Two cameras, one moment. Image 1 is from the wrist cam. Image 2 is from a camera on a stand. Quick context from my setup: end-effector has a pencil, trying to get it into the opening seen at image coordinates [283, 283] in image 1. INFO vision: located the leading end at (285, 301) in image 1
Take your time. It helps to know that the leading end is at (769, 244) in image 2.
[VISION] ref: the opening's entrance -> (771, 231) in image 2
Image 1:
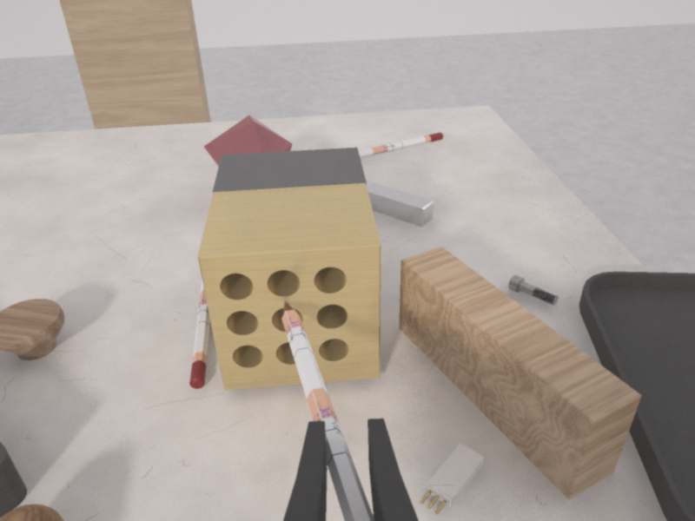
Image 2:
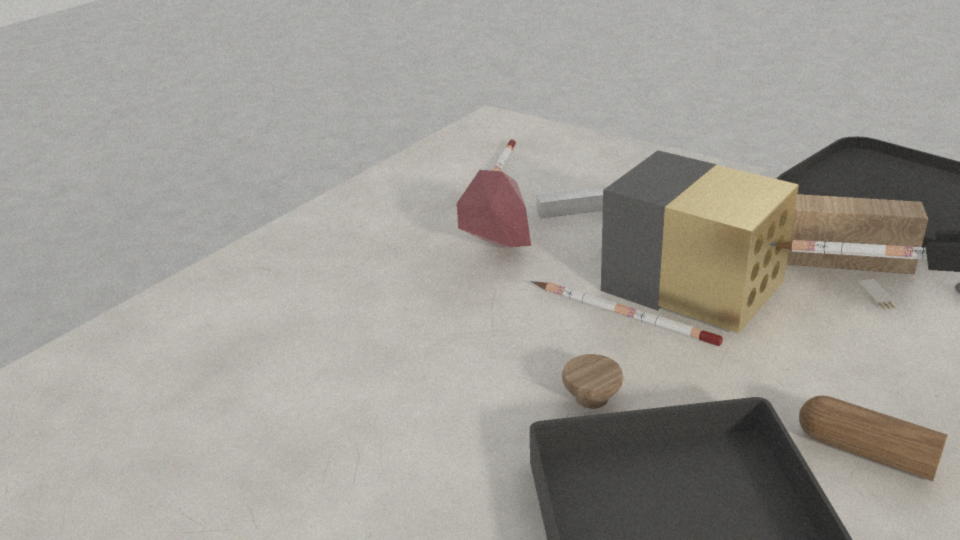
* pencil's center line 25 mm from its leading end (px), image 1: (294, 330)
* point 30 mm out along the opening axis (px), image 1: (282, 329)
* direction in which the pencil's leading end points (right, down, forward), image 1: [-0.25, -0.39, 0.89]
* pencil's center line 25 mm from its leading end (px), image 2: (810, 246)
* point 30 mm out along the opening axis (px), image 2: (818, 244)
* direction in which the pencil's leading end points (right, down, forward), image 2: [-0.87, -0.07, 0.49]
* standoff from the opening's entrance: 0 mm
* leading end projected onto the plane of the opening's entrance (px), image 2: (769, 244)
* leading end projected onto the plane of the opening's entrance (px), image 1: (285, 300)
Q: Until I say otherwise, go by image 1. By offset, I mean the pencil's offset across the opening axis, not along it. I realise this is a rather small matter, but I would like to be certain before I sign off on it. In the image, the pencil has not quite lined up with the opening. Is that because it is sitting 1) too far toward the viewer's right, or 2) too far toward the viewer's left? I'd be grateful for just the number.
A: 1
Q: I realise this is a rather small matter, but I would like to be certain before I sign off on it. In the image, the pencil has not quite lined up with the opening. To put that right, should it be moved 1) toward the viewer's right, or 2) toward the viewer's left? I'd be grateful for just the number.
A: 2
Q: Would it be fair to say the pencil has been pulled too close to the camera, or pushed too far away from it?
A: pushed
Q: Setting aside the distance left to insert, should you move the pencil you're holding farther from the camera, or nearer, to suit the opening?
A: Nearer
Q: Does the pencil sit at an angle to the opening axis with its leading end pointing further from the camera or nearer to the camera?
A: further
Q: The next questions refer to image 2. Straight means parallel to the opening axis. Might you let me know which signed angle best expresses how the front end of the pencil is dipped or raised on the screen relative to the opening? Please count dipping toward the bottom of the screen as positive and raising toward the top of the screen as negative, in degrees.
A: +13°
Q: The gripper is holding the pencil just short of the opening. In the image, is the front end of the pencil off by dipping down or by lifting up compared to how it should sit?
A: down
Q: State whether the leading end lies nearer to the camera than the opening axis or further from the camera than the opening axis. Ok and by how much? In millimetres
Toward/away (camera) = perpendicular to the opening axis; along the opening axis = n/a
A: 4 mm further
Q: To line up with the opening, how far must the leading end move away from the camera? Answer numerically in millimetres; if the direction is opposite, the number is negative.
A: -4
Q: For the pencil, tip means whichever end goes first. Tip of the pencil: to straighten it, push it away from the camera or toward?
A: Away
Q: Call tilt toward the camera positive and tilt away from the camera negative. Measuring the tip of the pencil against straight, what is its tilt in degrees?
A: +4°
